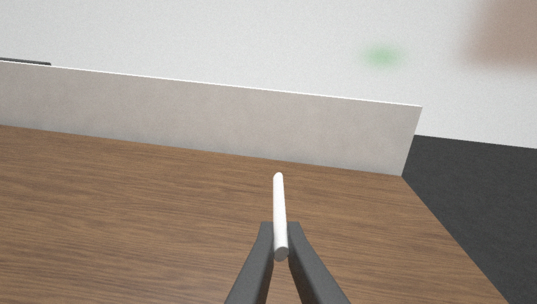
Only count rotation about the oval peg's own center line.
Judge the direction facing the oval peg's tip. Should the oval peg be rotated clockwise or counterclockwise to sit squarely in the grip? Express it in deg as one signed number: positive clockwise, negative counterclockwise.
16
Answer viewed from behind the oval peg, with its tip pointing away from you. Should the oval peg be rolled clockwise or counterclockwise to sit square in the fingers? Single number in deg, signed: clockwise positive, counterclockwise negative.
-16
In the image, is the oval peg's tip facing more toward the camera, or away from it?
away
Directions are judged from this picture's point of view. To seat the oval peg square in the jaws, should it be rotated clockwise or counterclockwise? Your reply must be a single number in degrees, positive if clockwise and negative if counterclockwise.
-16
